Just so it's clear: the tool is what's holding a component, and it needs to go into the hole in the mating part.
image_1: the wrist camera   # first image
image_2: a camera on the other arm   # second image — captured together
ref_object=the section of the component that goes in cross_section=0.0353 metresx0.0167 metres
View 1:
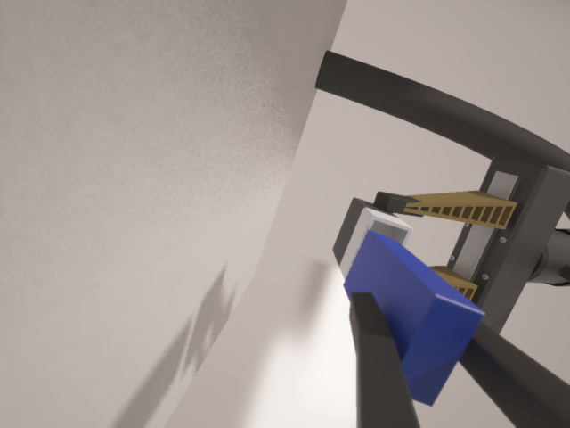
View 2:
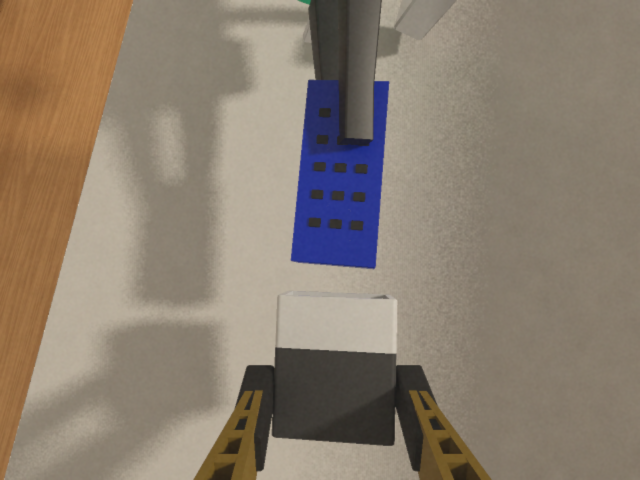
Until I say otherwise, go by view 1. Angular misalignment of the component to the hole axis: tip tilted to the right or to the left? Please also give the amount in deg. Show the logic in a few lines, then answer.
Tip at x=368, y=262
50 mm back along its center line: x=399, y=305
If it were straight, that would be at x=400, y=312
The difference has a component of 1.6 px to the left
At about 2.47 px/mm, that's 1.6 / 2.47 = 0.6 mm
Its rear end leans asin(0.6 / 50) = 1° that way, so its tip points to the right
Answer: Right, 1°

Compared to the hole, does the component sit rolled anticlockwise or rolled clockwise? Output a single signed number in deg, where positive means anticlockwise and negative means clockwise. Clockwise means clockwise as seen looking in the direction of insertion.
-3

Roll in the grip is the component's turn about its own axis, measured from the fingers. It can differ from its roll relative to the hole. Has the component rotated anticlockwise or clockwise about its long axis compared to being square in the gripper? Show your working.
Across its tip, its midline runs from x=356, y=289 to x=381, y=235
Square in the fingers, that would run from x=366, y=291 to x=370, y=233
So it's rolled about 21° clockwise
Answer: Clockwise

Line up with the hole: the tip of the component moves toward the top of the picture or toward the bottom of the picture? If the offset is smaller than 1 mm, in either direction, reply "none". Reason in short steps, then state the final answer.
Tip at x=368, y=262, hole at x=378, y=255
Gap along the axis ≈ 11.9 mm
Pushed straight in, it lands at x=363, y=254
Its miss has a component of 1.1 px toward the top of the picture
Scale that way ≈ 1.56 px/mm
Offset = 1.1 / 1.56 = 0.7 mm
Answer: none

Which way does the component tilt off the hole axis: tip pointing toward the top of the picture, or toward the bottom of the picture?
Down

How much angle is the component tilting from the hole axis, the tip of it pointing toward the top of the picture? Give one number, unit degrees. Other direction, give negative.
-3
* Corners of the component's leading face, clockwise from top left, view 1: x=368, y=230, x=394, y=240, x=368, y=293, x=343, y=284
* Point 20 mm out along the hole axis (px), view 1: x=388, y=270
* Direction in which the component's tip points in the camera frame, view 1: [0.02, -0.19, 0.98]
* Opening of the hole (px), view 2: x=337, y=294
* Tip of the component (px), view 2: x=334, y=265
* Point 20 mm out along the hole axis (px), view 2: x=339, y=245
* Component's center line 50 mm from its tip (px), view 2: x=343, y=153
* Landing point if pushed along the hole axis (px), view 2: x=333, y=293

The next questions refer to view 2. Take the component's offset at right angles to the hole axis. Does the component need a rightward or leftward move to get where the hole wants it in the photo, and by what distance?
Rightward, 1.8 mm

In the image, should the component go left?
No
